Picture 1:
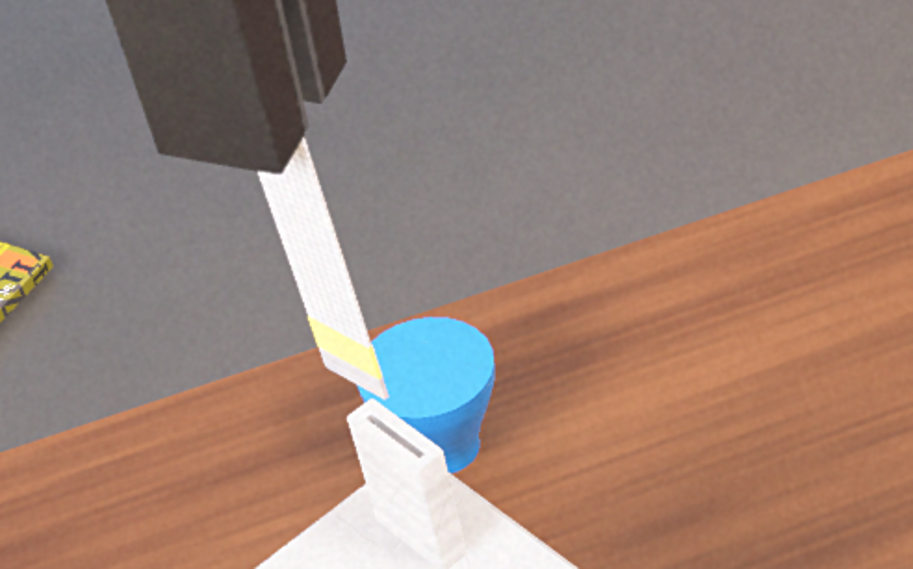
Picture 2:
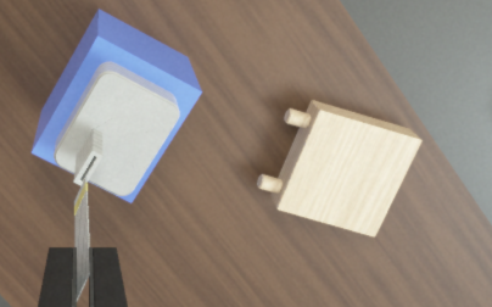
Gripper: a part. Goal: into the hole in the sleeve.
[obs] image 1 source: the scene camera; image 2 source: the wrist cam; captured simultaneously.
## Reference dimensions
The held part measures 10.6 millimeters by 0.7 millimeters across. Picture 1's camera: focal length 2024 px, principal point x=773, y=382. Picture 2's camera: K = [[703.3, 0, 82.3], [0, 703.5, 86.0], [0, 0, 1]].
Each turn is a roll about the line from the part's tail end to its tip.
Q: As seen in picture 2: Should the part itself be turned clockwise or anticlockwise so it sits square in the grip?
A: anticlockwise
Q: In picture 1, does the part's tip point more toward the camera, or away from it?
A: away
